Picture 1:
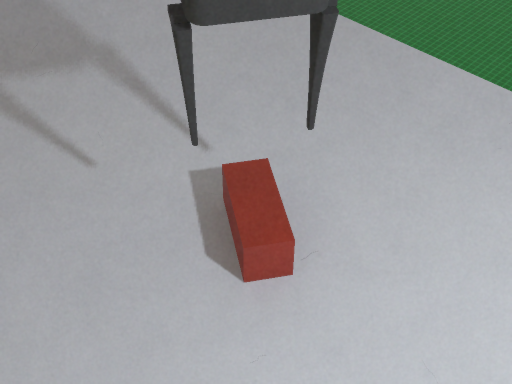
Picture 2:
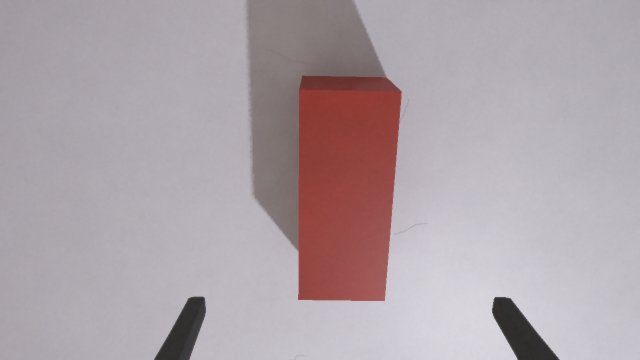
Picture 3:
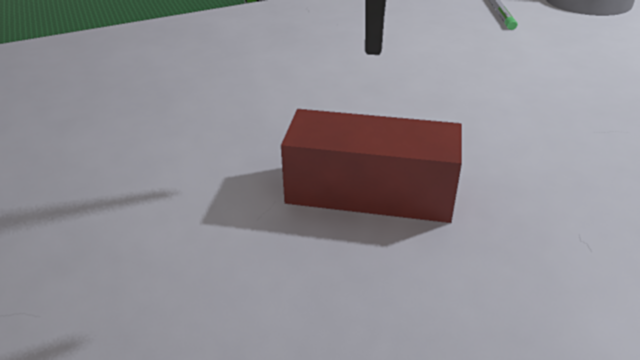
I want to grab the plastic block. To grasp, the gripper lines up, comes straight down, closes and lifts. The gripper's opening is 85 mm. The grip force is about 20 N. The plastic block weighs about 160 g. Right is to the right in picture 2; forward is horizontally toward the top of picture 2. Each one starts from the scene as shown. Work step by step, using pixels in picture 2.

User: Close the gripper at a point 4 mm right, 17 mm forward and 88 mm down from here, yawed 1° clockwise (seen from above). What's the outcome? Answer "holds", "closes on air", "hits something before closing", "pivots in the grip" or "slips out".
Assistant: Open fingertips: [253, 158] and [436, 162]
Their height above the table: 26 mm
Way in: clear.
The fingers overlap it by 16 mm from their tips.
Width at the pads: 41 mm
Once gripped, the pads press on it head-on.
Weight: about 160 g
Center of mass: [343, 187], 15 mm horizontally from the middle of where it's gripped
The pads can hold that.
Answer: holds

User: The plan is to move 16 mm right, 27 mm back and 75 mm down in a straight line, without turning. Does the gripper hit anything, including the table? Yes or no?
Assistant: Path of the gripper's tip: [349, 305] to [371, 258]
Height above the table: 114 mm to 40 mm
Nothing is in the way.
Answer: No

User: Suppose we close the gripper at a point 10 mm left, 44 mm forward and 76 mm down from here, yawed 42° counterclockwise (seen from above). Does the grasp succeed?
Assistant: Open fingertips: [243, 170] and [395, 35]
Their height above the table: 38 mm
Way in: clear.
The fingers overlap it by 5 mm from their tips.
They meet a corner or a slope.
That's too steep for friction to hold.
Answer: No

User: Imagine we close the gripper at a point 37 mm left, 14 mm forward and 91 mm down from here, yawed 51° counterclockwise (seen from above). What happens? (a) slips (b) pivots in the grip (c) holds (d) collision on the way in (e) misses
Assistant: Open fingertips: [206, 227] and [315, 94]
Their height above the table: 23 mm
Way in: a finger hits the plastic block at [310, 99].
Answer: d

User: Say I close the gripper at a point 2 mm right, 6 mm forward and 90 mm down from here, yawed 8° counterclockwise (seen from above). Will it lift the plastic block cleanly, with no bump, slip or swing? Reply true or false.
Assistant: Open fingertips: [254, 192] and [431, 168]
Their height above the table: 25 mm
Way in: clear.
The fingers overlap it by 18 mm from their tips.
Width at the pads: 42 mm
Once gripped, the pads press on it about 10° from head-on.
Weight: about 160 g
Center of mass: [343, 187], 5 mm horizontally from the middle of where it's gripped
The pads can hold that.
Answer: true

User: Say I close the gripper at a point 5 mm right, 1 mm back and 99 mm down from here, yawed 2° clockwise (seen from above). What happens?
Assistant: Open fingertips: [260, 184] and [430, 191]
Their height above the table: 16 mm
Way in: clear.
The fingers overlap it by 27 mm from their tips.
Width at the pads: 41 mm
Once gripped, the pads press on it head-on.
Weight: about 160 g
Center of mass: [343, 187], 3 mm horizontally from the middle of where it's gripped
The pads can hold that.
Answer: It's held firmly, and lifts cleanly.

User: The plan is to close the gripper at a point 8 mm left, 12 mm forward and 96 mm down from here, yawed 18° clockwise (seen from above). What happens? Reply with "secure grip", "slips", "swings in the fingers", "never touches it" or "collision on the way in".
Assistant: Open fingertips: [235, 137] and [402, 189]
Their height above the table: 18 mm
Way in: clear.
The fingers overlap it by 25 mm from their tips.
Width at the pads: 45 mm
Once gripped, the pads press on it about 20° from head-on.
Weight: about 160 g
Center of mass: [343, 187], 7 mm horizontally from the middle of where it's gripped
The pads can hold that.
Answer: secure grip

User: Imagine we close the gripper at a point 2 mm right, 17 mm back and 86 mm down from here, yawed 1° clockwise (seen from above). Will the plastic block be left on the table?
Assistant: Open fingertips: [252, 227] and [427, 230]
Their height above the table: 29 mm
Way in: clear.
The fingers overlap it by 14 mm from their tips.
Width at the pads: 41 mm
Once gripped, the pads press on it head-on.
Weight: about 160 g
Center of mass: [343, 187], 19 mm horizontally from the middle of where it's gripped
The pads can hold that.
Answer: No
